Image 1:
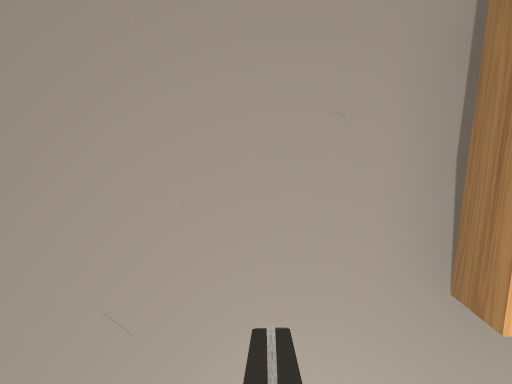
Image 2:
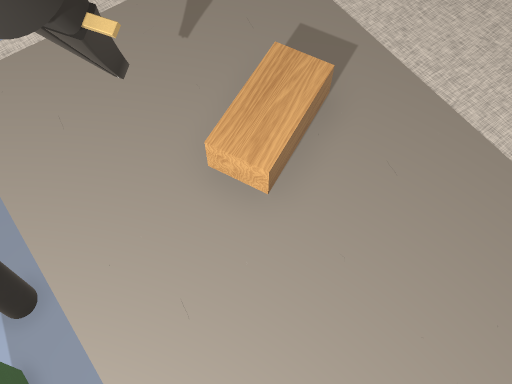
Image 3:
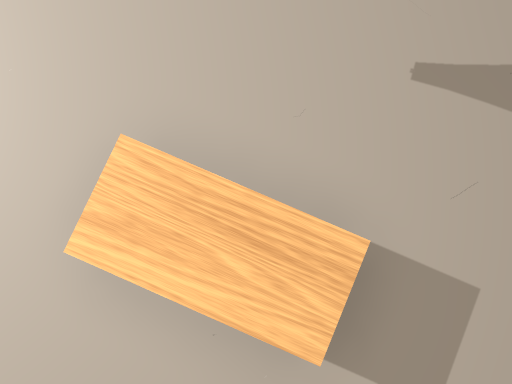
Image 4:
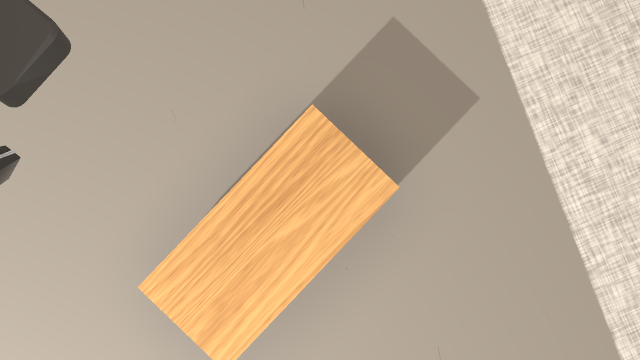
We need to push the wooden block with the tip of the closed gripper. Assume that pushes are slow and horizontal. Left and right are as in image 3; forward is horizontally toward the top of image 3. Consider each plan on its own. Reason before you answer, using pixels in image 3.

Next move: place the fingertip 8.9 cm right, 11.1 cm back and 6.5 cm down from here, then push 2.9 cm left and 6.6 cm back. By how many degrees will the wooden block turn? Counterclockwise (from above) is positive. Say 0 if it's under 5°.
Center of mass: (220, 247)
Path: (371, 212) to (321, 335)
Looking along the push, its line passes 6.8 cm left of the center of mass.
Pushing on the left turns it clockwise.
Answer: -39

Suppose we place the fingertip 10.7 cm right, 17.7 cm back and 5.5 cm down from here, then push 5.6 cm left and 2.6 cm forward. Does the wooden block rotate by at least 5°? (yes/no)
Center of mass: (220, 247)
Path: (415, 339) to (303, 286)
The line of the push goes through the center of mass.
That leaves almost no lever to turn it.
Answer: no
